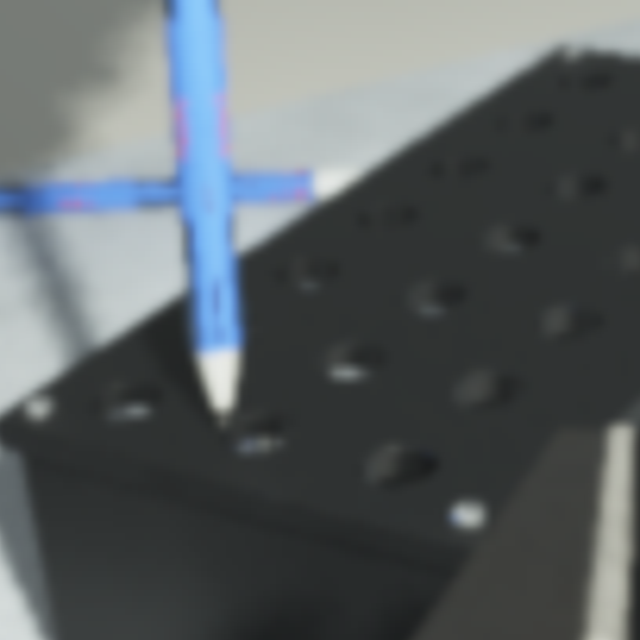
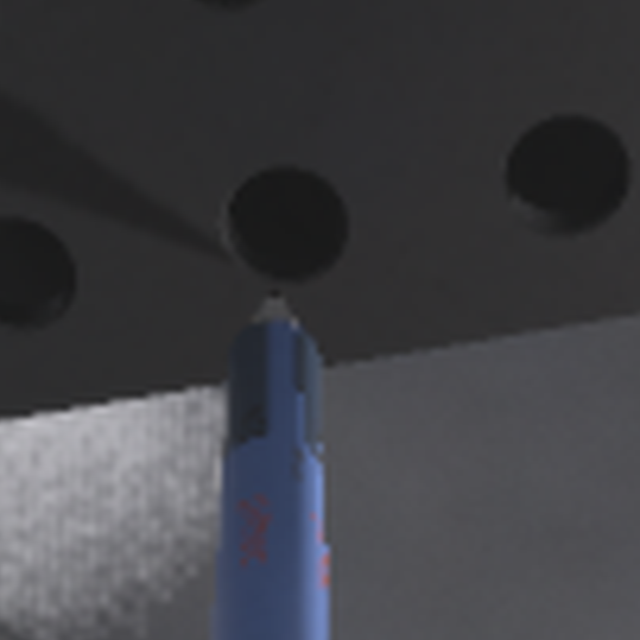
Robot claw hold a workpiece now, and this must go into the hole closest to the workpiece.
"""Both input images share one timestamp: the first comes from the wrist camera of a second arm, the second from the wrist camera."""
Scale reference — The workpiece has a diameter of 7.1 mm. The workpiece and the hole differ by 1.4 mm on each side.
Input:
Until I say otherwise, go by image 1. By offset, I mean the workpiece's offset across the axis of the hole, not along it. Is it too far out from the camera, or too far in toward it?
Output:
Too far in toward the camera, 2.4 mm.
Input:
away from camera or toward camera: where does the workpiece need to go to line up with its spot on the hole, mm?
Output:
away from camera, 2.4 mm
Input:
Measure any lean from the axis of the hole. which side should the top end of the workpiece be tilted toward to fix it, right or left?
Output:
left
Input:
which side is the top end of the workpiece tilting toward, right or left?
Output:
right
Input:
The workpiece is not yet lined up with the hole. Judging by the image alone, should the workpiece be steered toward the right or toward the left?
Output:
Toward the right
